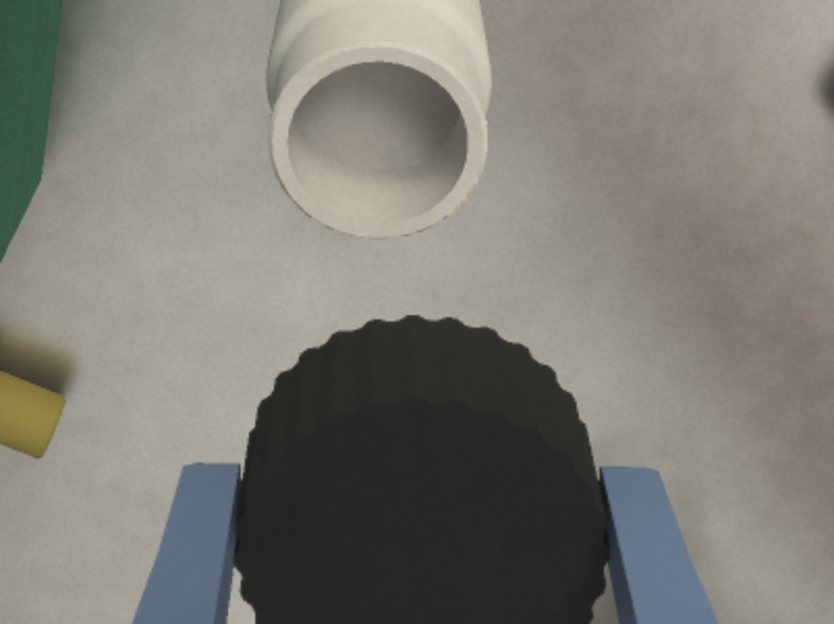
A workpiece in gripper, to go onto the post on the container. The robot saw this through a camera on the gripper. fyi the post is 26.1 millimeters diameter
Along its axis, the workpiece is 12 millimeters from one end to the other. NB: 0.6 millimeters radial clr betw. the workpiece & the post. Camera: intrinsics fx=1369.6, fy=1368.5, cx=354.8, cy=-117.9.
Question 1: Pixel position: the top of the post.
(377, 144)
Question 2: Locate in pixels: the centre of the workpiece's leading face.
(418, 464)
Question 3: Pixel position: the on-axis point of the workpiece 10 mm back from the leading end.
(420, 541)
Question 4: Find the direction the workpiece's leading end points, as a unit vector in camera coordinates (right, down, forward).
[0.02, -0.28, 0.96]
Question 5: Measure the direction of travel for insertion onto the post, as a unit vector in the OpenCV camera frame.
[0.02, -0.29, 0.96]
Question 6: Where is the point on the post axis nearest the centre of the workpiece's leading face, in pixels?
(375, 328)
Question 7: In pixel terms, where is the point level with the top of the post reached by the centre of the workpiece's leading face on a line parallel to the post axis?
(411, 256)
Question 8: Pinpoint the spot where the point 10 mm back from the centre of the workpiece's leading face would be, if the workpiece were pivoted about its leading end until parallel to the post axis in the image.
(420, 542)
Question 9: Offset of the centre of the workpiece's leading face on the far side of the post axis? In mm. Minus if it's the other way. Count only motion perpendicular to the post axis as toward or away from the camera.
+15.1
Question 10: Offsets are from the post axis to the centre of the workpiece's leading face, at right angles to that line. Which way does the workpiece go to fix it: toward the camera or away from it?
Toward the camera, 15.1 mm.
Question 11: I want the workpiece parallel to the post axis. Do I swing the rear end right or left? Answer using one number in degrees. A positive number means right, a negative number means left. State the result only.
0
